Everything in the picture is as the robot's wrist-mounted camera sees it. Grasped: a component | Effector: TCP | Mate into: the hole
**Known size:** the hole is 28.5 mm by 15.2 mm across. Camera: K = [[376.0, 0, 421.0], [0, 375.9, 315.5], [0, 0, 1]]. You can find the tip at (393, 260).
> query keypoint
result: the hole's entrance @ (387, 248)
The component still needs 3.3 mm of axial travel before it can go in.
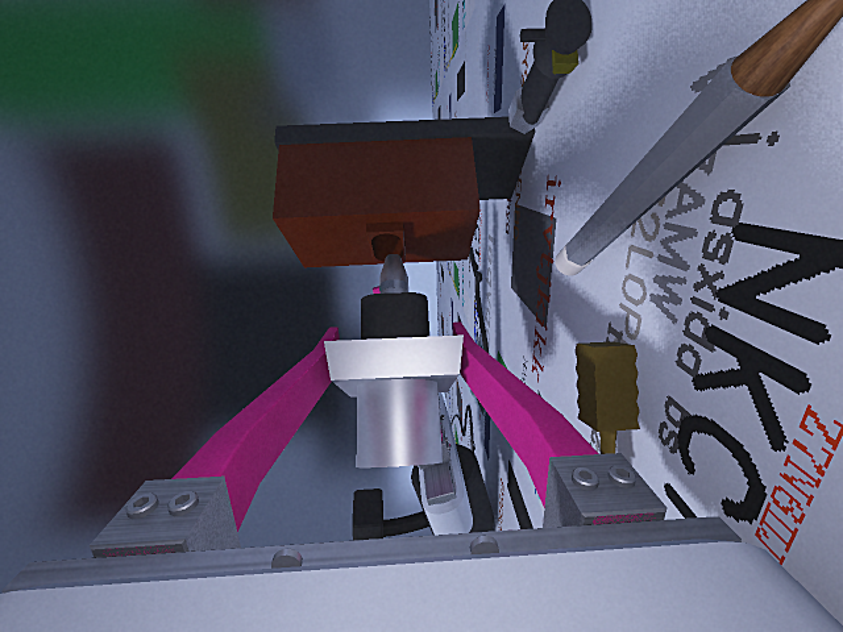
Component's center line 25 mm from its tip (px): (395, 304)
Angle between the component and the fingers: 52°
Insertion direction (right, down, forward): [-0.05, -0.94, 0.33]
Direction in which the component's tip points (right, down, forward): [-0.05, -0.94, 0.33]
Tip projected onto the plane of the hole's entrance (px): (393, 255)
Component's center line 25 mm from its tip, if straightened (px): (395, 304)

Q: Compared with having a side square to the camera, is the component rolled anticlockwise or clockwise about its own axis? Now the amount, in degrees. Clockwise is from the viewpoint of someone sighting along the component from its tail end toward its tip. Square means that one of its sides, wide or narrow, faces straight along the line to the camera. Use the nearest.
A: 2° anticlockwise

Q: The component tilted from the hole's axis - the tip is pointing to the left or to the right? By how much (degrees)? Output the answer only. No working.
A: 0°

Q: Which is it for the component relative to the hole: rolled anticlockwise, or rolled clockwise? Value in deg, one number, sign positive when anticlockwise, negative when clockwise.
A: -1

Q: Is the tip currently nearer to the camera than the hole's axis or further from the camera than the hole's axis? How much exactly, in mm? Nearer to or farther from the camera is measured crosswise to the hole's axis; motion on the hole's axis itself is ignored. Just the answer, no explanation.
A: 6.7 mm further

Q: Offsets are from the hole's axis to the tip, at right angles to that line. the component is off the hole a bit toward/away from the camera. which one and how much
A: away, 6.7 mm

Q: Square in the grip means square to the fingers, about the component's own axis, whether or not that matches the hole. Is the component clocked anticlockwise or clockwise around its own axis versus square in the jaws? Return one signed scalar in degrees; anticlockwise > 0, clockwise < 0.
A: 0
